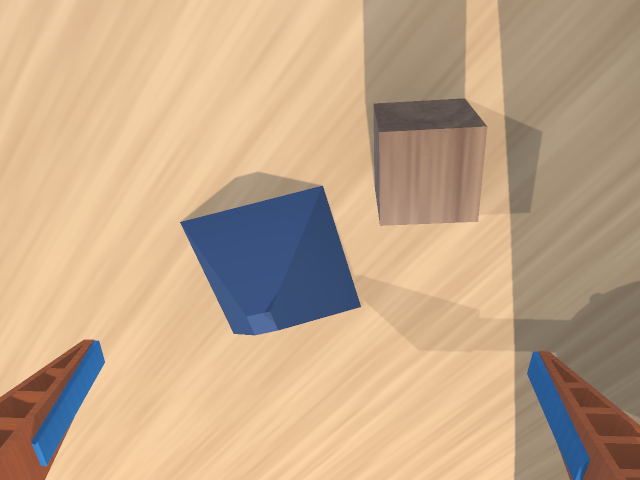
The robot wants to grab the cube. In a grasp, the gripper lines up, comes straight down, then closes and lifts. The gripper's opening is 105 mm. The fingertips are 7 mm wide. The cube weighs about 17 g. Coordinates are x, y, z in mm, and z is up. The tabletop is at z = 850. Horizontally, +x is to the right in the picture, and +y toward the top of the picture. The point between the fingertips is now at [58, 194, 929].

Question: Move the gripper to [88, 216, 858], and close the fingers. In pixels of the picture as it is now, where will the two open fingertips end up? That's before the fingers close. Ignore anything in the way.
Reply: [258, 162] and [567, 167]

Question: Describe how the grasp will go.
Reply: It's held firmly, and lifts cleanly.

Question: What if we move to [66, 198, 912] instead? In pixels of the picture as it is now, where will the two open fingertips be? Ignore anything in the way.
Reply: [156, 294] and [545, 303]

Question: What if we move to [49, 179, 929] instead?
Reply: [82, 391] and [485, 403]

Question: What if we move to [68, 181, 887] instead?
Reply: [191, 292] and [512, 300]

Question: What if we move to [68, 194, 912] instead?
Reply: [163, 308] and [545, 317]

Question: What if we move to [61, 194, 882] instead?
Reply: [170, 252] and [494, 259]

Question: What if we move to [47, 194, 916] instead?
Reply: [82, 316] and [471, 325]
